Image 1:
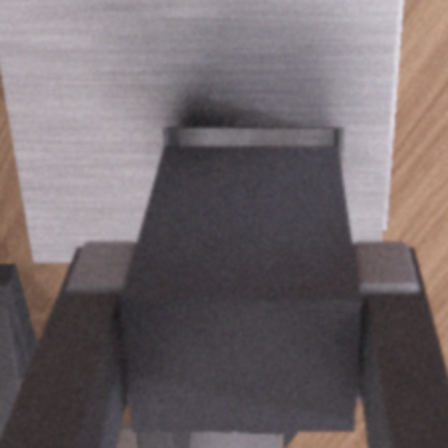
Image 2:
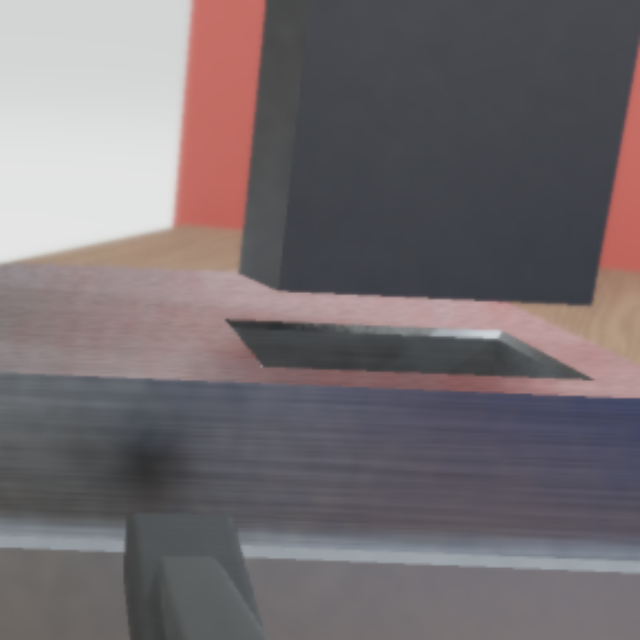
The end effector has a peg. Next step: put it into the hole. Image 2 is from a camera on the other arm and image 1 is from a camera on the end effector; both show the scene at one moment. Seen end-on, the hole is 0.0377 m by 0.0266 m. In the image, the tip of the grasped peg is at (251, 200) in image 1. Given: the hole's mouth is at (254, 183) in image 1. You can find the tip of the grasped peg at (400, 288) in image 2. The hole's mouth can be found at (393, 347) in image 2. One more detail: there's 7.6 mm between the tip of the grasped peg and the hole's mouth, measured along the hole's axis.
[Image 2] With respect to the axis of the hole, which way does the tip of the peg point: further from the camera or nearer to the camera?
Nearer
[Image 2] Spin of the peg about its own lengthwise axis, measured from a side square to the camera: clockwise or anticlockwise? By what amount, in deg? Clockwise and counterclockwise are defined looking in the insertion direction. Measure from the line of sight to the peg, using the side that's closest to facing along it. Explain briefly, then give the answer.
Across its tip, its midline runs from (256, 281) to (544, 295)
Square to the camera, that would run from (255, 278) to (556, 299)
So it's rolled about 18° anticlockwise
So: Anticlockwise, 18°
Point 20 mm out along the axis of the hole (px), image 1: (251, 232)
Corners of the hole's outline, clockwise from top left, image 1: (167, 130), (339, 131), (335, 232), (174, 231)
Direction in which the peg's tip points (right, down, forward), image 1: [0.00, -0.44, 0.90]
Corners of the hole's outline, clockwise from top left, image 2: (232, 320), (498, 331), (583, 378), (269, 365)
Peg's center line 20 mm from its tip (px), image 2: (422, 125)
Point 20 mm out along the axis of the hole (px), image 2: (418, 190)
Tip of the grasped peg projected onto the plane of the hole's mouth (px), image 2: (391, 346)
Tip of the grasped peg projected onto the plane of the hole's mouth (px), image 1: (252, 182)
